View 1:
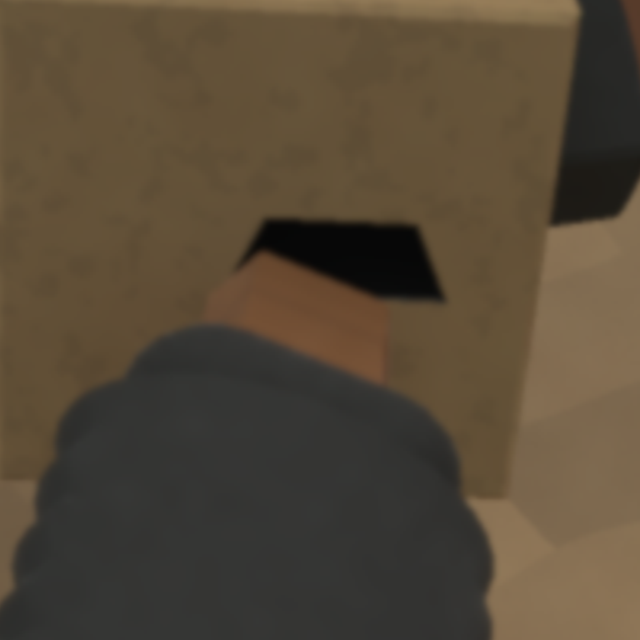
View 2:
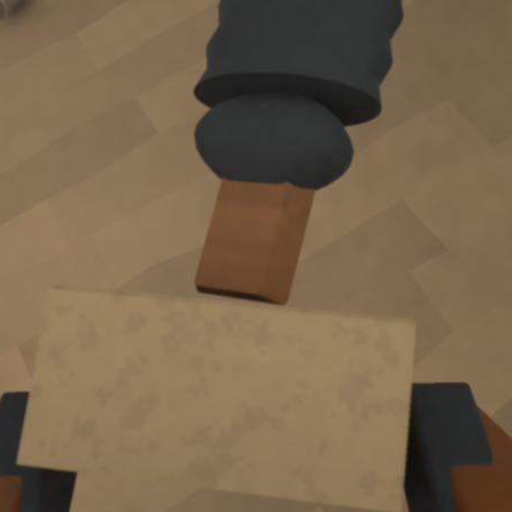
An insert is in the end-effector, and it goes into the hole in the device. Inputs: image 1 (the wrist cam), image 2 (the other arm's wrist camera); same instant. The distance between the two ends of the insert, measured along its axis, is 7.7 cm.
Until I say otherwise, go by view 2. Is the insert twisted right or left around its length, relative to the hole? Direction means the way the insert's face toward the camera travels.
left
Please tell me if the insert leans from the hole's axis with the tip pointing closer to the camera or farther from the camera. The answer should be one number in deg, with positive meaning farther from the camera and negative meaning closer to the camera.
1
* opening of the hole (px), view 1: [338, 259]
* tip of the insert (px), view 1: [313, 302]
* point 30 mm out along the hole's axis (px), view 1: [371, 535]
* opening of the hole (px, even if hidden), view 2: [211, 328]
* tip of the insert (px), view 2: [232, 294]
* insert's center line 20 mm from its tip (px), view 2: [277, 125]
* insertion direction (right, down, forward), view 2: [-0.12, 0.97, -0.23]
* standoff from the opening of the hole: 4 mm
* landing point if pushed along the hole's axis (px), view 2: [227, 331]
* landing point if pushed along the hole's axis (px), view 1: [310, 270]
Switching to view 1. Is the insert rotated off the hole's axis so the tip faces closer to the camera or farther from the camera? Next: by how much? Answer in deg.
1° farther
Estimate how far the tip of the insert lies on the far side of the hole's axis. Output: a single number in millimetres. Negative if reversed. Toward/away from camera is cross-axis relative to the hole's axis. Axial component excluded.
0
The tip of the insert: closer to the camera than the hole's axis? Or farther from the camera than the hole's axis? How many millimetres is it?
0 mm
